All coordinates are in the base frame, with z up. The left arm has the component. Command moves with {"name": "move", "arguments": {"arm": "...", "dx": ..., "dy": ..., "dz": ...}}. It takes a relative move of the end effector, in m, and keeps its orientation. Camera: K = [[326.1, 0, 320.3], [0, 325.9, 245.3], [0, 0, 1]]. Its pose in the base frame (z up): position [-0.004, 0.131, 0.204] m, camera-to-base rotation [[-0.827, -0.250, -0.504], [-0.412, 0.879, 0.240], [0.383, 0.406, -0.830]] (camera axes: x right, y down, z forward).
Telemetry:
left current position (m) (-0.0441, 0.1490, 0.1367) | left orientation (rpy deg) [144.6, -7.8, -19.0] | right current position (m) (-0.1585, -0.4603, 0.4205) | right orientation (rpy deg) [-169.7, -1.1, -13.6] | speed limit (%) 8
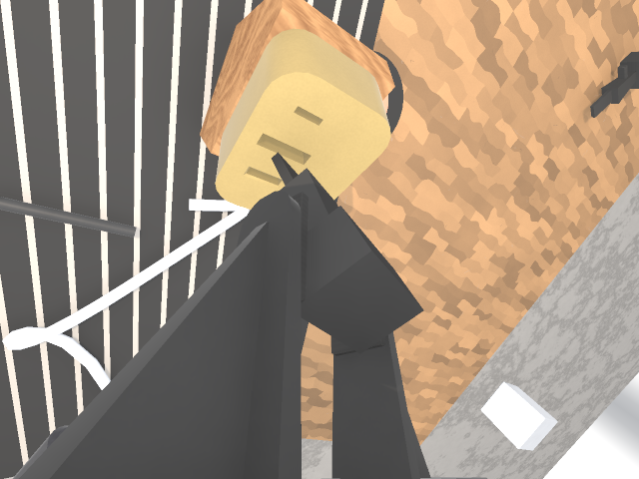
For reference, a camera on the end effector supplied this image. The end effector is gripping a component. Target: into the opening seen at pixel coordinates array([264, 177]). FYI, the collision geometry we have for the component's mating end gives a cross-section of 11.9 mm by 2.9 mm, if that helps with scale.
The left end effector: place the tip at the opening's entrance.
{"name": "move", "arguments": {"arm": "left", "dx": 0.0022, "dy": 0.0070, "dz": -0.0094}}

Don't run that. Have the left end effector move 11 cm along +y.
{"name": "move", "arguments": {"arm": "left", "dx": 0.0000, "dy": 0.1100, "dz": 0.0000}}
